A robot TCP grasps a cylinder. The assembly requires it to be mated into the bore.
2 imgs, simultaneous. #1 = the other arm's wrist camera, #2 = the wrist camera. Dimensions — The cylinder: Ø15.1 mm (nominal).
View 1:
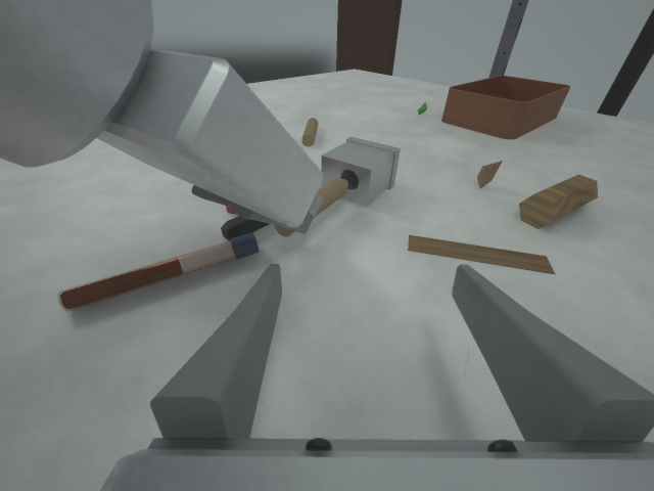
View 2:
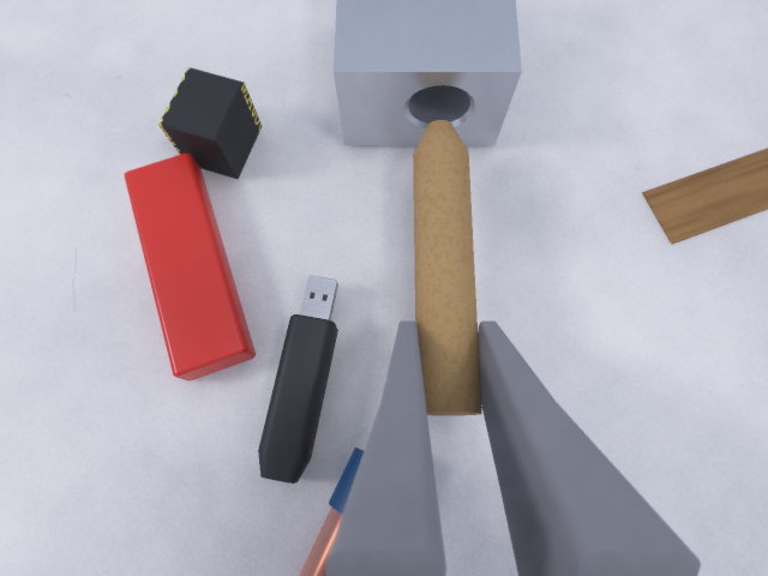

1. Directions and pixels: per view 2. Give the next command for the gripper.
It's lined up and straight, so push it straight in.
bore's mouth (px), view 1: (348, 180)
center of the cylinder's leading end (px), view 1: (344, 183)
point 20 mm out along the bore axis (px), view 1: (335, 189)
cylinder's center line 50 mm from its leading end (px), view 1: (307, 209)
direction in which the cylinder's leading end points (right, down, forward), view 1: [0.56, -0.50, 0.66]
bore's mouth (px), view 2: (439, 109)
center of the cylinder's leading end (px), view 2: (439, 127)
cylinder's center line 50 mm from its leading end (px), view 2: (445, 300)
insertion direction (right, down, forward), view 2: [0.01, -0.96, 0.29]
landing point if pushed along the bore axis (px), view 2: (439, 108)
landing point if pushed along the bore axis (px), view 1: (348, 180)
